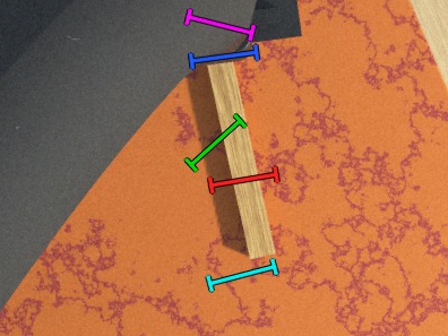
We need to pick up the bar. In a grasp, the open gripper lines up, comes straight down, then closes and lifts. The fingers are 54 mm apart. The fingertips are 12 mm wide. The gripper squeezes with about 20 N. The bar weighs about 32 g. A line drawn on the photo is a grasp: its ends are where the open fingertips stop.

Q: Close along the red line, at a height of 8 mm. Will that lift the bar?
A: Yes
